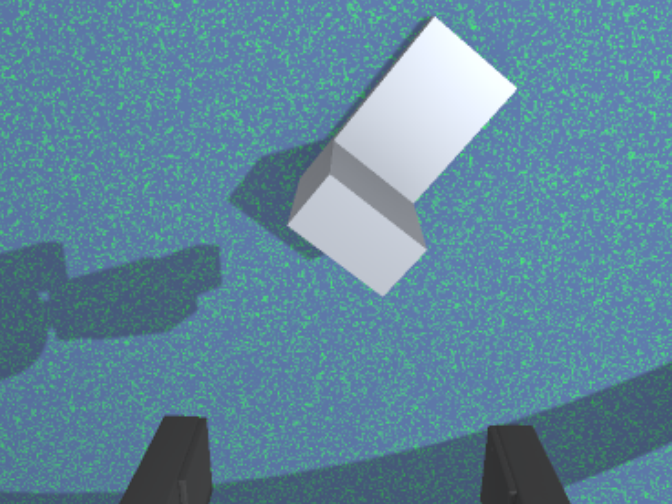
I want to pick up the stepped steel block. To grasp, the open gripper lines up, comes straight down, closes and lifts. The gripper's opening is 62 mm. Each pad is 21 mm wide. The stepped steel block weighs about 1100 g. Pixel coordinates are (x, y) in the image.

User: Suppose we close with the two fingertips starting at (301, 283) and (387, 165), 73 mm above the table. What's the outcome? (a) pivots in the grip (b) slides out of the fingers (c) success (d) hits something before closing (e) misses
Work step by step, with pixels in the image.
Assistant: Way in: clear.
Between the pads: nothing. They close 3 mm short of it.
Answer: e
